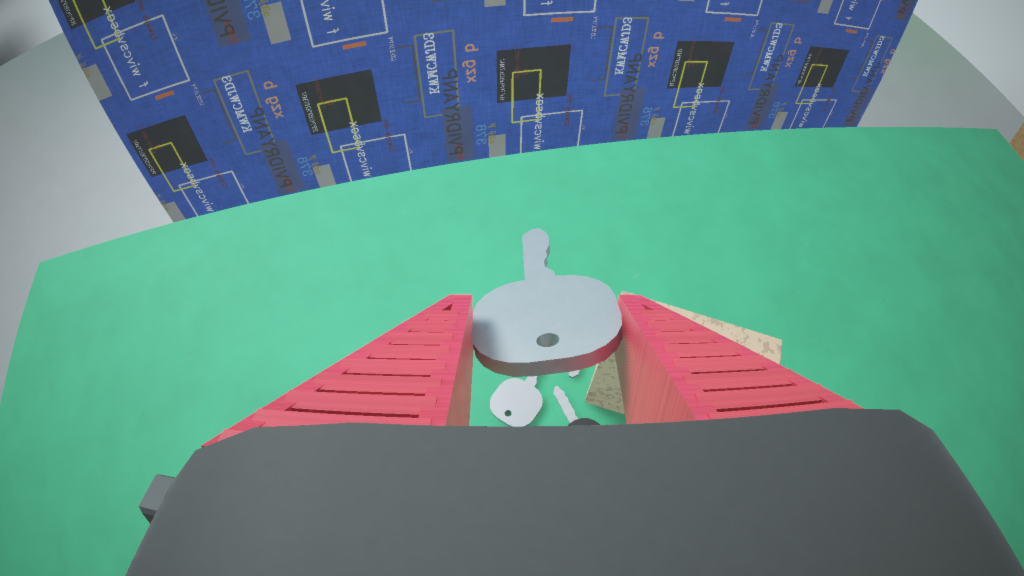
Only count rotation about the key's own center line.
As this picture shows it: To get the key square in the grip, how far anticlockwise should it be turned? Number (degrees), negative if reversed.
-9
